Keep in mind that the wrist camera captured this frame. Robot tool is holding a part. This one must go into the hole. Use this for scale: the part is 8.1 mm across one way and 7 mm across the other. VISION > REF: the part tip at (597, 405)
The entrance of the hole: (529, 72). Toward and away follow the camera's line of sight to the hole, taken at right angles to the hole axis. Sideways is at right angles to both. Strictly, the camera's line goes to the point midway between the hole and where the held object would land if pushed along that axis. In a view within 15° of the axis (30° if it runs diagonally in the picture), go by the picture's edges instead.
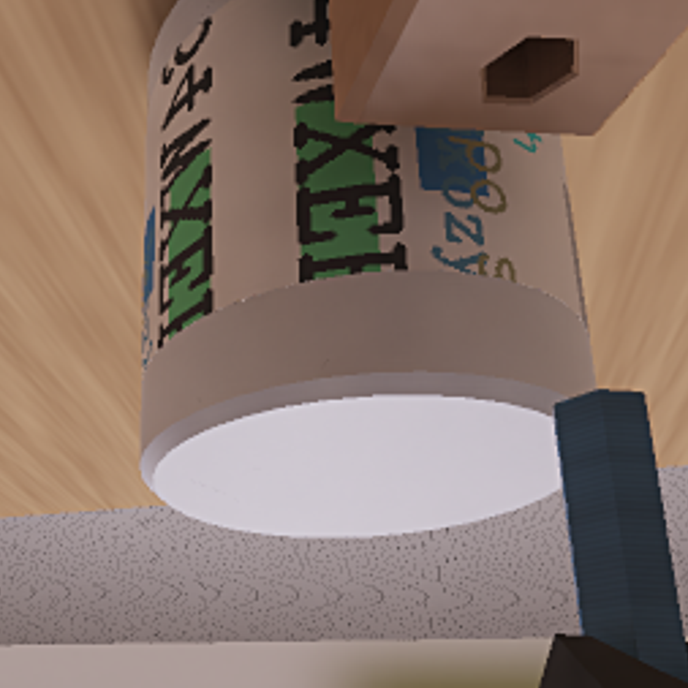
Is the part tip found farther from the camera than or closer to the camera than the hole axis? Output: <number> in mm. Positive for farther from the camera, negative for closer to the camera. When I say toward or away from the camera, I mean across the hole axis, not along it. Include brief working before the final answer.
Leading end at (597, 405), hole at (529, 72)
Gap along the axis ≈ 32.4 mm
Pushed straight in, it lands at (555, 118)
Its miss has a component of 52.4 px farther from the camera
Scale that way ≈ 6.57 px/mm
Offset = 52.4 / 6.57 = 8.0 mm
Answer: +8.0

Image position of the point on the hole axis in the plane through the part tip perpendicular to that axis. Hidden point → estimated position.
(570, 373)

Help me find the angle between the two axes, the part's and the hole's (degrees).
0°

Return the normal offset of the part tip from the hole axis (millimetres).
8.2 mm
